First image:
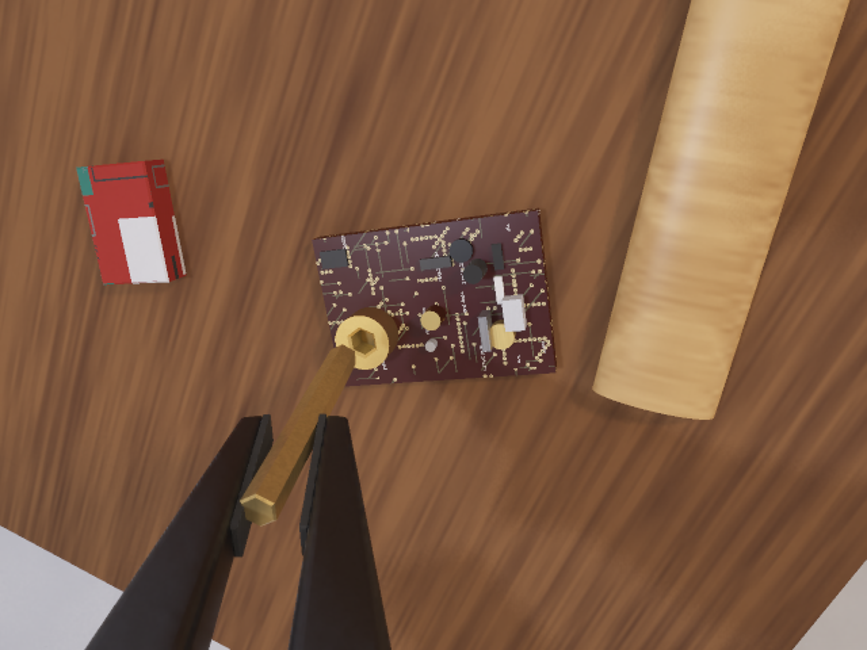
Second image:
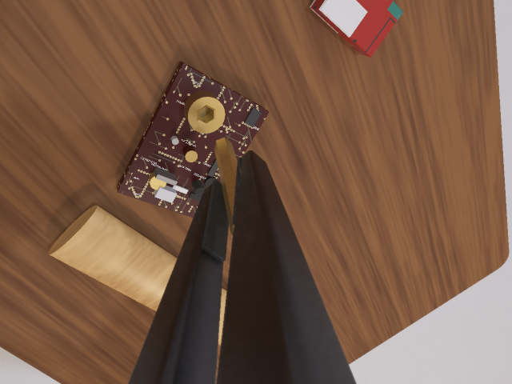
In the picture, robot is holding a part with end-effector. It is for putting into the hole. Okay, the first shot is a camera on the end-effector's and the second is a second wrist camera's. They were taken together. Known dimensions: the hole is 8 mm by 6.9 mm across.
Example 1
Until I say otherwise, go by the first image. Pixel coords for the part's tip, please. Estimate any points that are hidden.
[343, 356]
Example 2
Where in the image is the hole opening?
[362, 343]
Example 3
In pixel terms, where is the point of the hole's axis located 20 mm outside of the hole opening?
[337, 366]
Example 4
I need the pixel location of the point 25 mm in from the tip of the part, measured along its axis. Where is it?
[316, 406]
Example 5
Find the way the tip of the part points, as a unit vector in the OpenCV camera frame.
[0.13, -0.42, 0.90]
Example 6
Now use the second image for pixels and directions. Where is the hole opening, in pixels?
[206, 115]
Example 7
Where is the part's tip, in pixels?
[222, 145]
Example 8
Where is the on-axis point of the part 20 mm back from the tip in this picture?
[228, 166]
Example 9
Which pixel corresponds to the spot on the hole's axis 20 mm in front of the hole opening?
[217, 131]
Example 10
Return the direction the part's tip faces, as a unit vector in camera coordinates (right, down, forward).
[-0.17, -0.48, 0.86]
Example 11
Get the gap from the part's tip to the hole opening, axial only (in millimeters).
23.1
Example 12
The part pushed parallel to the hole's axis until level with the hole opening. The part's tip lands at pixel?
[209, 126]
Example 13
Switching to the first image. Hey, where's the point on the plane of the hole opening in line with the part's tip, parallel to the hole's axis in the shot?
[371, 330]
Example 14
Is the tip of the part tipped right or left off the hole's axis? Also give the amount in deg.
5.6 degrees left
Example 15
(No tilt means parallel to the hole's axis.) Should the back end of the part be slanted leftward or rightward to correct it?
It should be slanted leftward.
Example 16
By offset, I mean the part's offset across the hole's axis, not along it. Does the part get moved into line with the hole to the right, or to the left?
left
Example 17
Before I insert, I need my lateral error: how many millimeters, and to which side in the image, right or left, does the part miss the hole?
3.1 mm, right
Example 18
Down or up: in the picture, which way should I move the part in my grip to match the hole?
down
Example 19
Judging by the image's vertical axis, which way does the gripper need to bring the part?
Down
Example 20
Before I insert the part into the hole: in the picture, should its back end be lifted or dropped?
Lifted
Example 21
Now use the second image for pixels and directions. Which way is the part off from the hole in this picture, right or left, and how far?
Right, 1.1 mm
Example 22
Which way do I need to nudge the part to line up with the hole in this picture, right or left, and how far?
Left, 1.1 mm
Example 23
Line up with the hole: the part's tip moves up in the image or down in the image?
up
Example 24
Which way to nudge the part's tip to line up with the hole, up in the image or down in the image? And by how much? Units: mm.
5.1 mm up
